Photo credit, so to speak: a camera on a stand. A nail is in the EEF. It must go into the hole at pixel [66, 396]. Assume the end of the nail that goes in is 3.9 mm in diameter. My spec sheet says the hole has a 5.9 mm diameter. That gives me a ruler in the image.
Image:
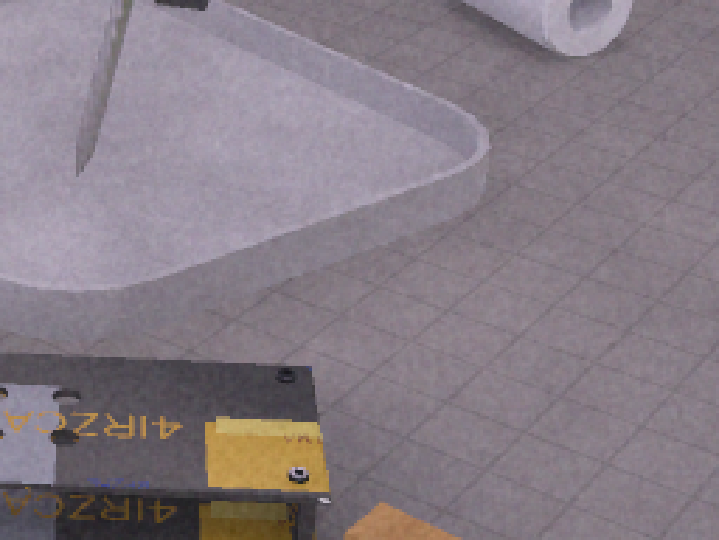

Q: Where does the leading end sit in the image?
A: (77, 175)

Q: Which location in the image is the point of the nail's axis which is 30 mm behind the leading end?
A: (116, 25)

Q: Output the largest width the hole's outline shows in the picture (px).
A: 29 px

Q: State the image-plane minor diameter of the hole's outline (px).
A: 16 px

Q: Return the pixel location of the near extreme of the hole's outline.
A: (66, 404)

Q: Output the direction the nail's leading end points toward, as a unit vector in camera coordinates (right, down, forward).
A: [-0.21, 0.91, 0.36]

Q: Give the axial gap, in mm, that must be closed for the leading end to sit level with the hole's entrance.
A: 51.6 mm

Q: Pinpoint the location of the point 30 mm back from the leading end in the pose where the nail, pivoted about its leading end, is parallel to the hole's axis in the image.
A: (81, 25)

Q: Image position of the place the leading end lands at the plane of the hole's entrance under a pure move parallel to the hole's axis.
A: (71, 411)

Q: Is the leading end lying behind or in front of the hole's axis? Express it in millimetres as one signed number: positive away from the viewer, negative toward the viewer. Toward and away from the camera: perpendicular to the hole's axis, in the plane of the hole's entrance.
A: -5.4

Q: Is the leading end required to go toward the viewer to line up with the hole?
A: no

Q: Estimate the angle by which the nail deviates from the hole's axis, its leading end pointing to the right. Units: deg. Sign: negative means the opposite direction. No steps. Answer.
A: -12.0

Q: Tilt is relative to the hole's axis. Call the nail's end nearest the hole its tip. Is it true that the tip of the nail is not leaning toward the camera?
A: No

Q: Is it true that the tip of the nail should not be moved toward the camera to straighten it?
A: Yes

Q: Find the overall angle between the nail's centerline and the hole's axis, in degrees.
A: 12.5°
